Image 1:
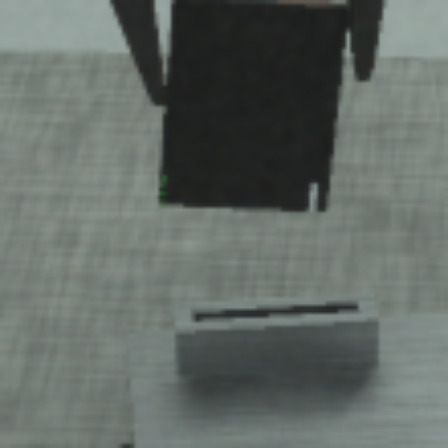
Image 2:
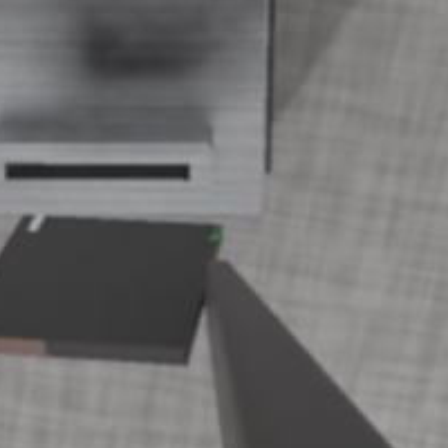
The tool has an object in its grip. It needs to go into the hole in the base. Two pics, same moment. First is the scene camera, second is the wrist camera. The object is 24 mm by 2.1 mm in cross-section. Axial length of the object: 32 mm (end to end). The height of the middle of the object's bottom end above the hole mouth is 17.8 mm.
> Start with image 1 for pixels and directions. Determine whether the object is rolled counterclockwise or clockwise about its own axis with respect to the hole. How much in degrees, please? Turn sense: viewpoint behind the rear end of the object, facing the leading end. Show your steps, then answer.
Across its leading end, its midline runs from [158, 202] to [325, 209]
Matched to the hole, that would run from [158, 202] to [325, 209]
So it's rolled about 0°
Final answer: 0°
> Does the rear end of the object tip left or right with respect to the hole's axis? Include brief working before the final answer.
Leading end at [242, 206]
30 mm back along its center line: [260, 13]
If it were straight, that would be at [235, 12]
The difference has a component of 24.3 px right
At about 7.36 px/mm, that's 24.3 / 7.36 = 3.3 mm
Its rear end leans asin(3.3 / 30) = 6° that way, so its leading end points left
Final answer: right
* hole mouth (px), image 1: [275, 311]
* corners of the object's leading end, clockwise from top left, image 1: [157, 198], [325, 205], [326, 213], [158, 206]
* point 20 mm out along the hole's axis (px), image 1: [272, 191]
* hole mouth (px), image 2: [97, 171]
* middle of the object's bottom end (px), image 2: [122, 226]
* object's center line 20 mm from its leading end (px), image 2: [90, 298]
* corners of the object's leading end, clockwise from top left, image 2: [23, 213], [223, 223], [223, 239], [24, 229]
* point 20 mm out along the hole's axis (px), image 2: [83, 232]
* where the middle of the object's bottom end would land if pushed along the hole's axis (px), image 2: [130, 172]
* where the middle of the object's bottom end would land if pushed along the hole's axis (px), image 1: [245, 313]
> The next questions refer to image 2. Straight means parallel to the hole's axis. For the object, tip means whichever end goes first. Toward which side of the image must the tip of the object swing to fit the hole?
Left
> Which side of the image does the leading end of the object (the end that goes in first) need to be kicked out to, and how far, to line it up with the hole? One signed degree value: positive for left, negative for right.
6°
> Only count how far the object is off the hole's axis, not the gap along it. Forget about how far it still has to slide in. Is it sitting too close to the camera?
Yes
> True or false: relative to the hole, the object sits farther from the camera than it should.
False
